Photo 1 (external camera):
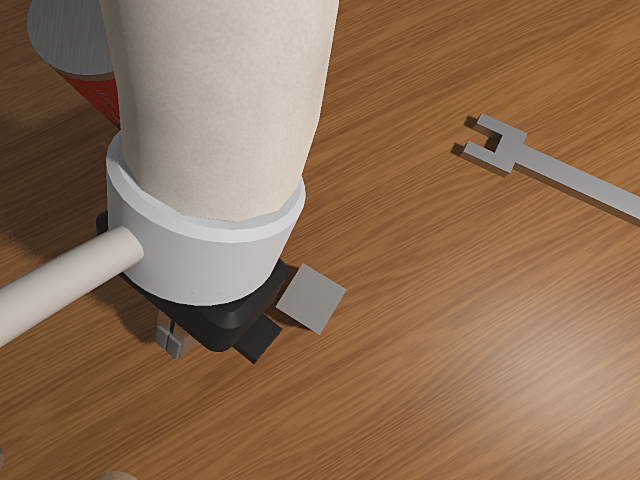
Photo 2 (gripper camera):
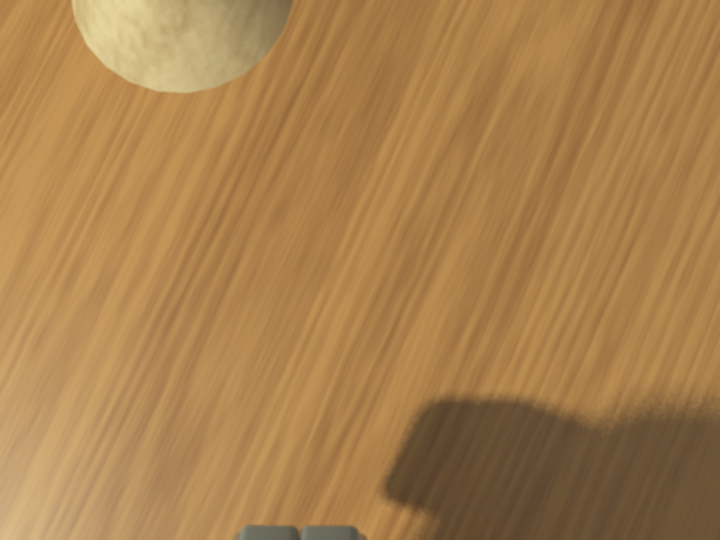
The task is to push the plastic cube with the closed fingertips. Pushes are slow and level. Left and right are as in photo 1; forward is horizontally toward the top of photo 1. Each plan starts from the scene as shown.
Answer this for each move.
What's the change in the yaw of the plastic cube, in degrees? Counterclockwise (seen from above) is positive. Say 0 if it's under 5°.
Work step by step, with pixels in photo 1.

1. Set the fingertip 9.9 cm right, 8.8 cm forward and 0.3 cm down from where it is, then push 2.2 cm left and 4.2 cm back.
Center of mass: [311, 299]
Path: [328, 210] to [296, 270]
Looking along the push, its line passes 1.8 cm right of the center of mass.
Pushing on the right turns it counterclockwise.
Answer: 20

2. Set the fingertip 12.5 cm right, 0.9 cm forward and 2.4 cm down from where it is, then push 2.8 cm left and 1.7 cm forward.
Center of mass: [311, 299]
Path: [364, 325] to [324, 300]
Looking along the push, its line passes 0.5 cm right of the center of mass.
Pushing on the right turns it counterclockwise.
Answer: 14
